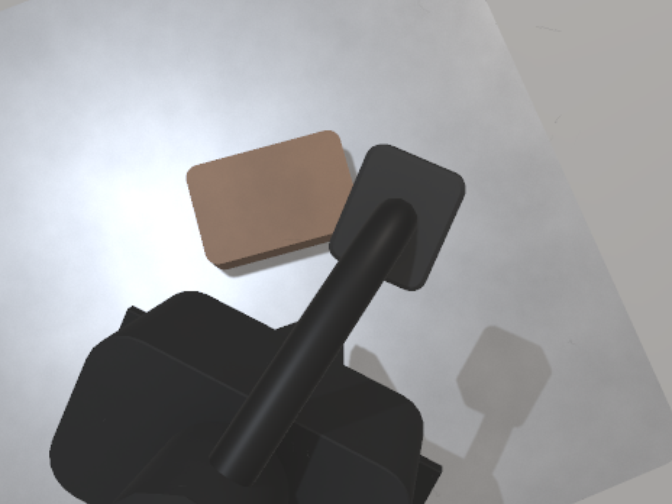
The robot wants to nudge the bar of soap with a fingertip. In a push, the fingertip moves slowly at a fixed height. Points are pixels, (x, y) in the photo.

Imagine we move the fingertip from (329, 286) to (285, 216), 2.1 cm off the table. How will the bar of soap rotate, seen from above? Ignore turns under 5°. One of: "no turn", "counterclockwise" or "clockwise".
no turn
